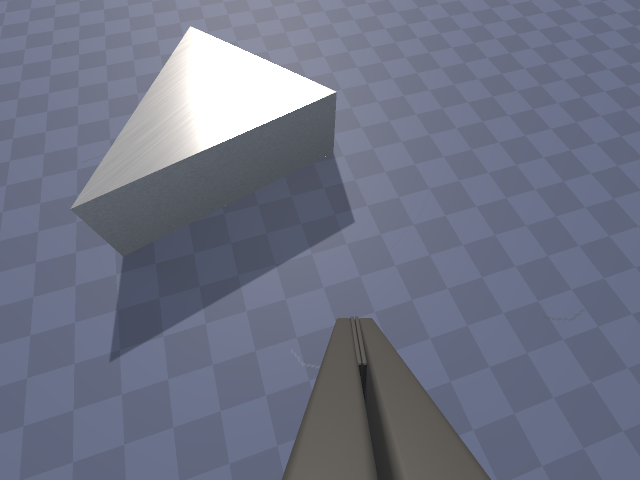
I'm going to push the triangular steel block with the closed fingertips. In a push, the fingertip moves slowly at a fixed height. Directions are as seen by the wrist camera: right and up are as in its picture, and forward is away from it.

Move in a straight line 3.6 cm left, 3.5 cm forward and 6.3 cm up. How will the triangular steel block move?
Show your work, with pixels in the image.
The push goes from (353, 334) to (243, 132).
In the image, it goes mostly up.
The center of mass is at (218, 131).
The push's line passes right of the center of mass.
Pushing up, right of the center of mass, turns it counterclockwise.
Answer: It slides, and turns counterclockwise by about 15° (seen from above).
